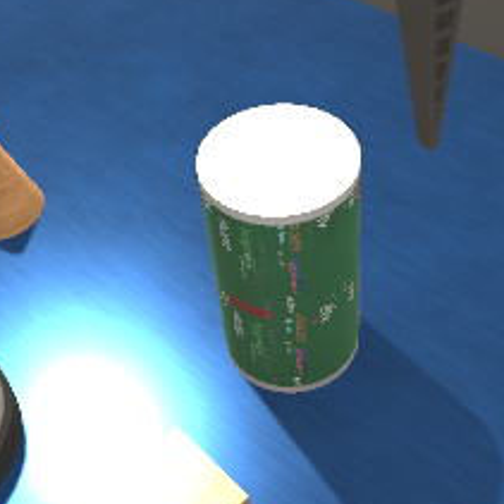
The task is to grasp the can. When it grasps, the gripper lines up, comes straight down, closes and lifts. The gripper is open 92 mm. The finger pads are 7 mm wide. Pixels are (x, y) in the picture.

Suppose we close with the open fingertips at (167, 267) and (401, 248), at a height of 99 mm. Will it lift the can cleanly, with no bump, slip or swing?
No.
